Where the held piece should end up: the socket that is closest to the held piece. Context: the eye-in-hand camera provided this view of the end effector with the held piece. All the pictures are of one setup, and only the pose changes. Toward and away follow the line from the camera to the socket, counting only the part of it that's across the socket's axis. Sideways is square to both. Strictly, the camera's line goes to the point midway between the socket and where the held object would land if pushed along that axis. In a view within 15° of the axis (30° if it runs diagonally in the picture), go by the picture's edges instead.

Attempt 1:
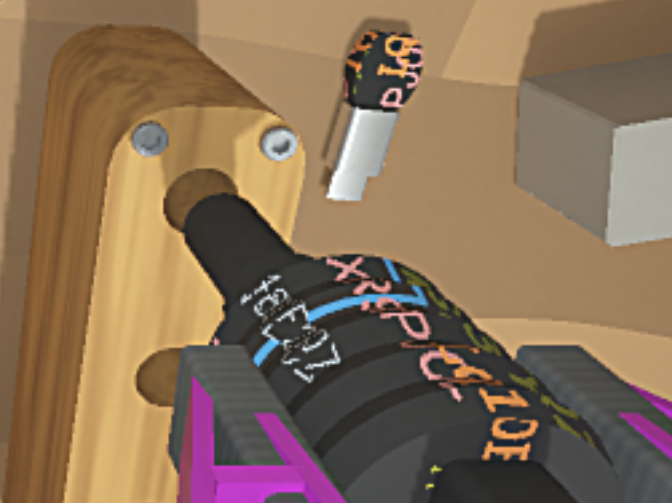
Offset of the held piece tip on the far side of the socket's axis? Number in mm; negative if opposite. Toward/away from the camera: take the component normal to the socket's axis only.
0.0

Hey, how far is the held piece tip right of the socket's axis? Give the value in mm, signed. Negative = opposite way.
0.0

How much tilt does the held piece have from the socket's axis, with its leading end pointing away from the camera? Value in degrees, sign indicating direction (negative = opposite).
0.0
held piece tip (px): x=219, y=225
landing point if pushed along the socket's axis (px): x=201, y=202

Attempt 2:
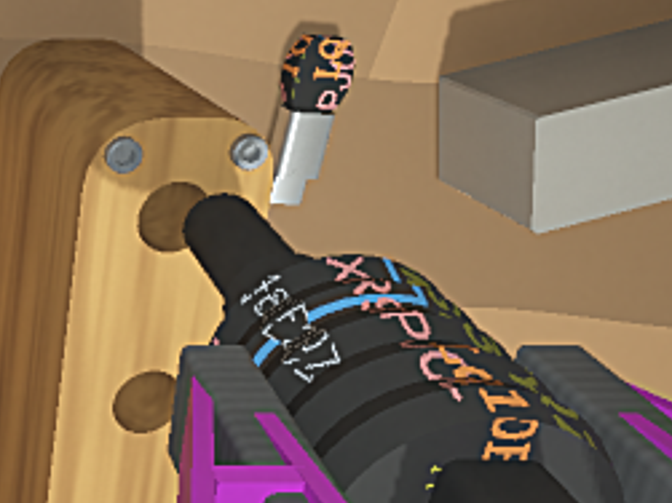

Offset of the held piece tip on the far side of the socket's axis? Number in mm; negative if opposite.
4.3

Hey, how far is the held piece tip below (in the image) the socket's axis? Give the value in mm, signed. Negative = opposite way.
-3.8

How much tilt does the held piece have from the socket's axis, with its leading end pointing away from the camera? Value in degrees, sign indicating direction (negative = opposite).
4.6
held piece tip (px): x=219, y=225
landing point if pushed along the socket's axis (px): x=208, y=216

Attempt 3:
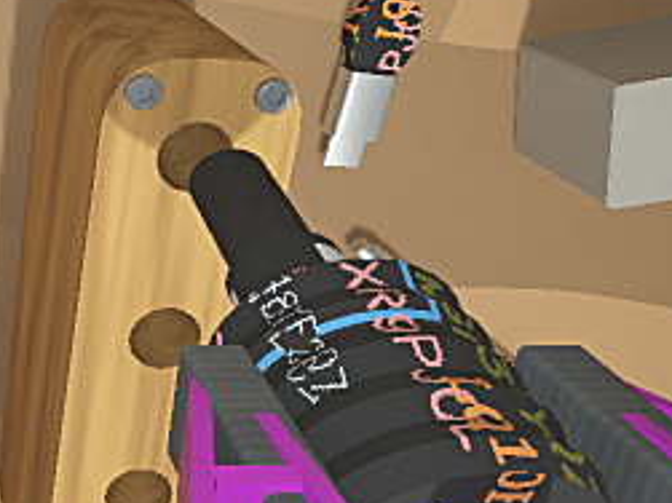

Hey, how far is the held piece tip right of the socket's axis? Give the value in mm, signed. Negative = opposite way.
1.4

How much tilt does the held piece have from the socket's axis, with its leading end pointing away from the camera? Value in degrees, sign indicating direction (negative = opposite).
-8.8
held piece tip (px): x=225, y=178
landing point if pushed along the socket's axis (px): x=205, y=154

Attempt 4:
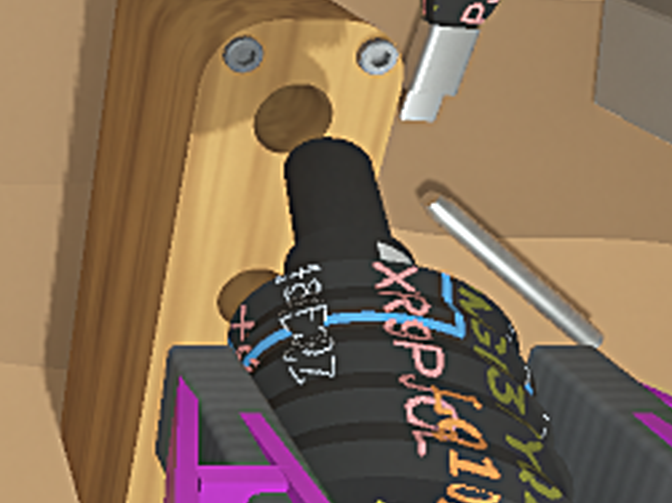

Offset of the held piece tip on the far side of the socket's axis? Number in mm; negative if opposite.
2.0

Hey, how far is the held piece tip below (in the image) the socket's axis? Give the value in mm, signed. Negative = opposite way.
1.5

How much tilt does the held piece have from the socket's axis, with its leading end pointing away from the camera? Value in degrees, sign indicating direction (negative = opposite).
4.0
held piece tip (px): x=326, y=166
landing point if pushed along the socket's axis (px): x=293, y=133

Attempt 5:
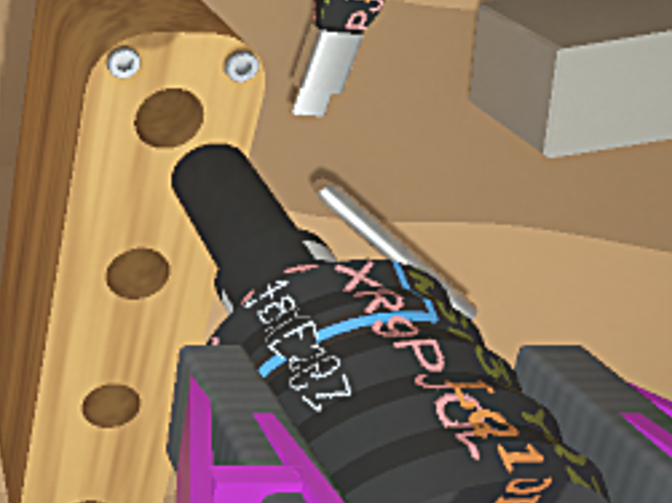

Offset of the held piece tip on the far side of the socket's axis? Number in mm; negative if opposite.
-5.4

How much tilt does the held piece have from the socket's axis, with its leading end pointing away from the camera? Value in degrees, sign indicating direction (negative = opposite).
-8.4
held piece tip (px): x=207, y=171
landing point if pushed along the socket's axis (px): x=155, y=96

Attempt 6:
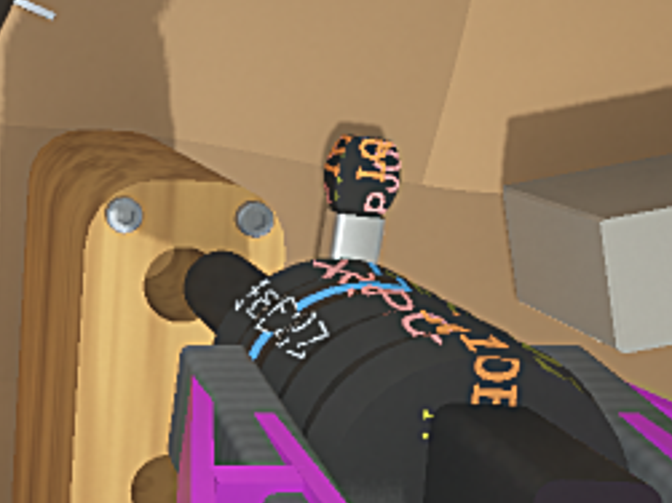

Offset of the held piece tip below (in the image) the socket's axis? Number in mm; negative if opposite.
-0.4

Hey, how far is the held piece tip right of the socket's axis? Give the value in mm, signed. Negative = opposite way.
5.2

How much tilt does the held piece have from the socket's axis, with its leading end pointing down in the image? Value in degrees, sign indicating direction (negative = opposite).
0.7
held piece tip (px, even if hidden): x=219, y=285
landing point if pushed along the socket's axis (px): x=215, y=282
